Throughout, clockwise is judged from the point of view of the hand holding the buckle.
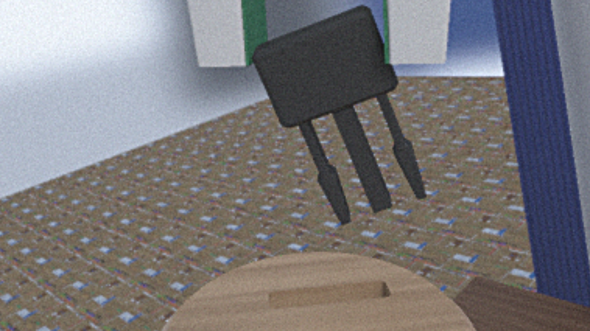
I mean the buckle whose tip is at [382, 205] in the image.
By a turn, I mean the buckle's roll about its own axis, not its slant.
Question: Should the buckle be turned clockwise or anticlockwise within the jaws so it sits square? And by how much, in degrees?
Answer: clockwise, 10°
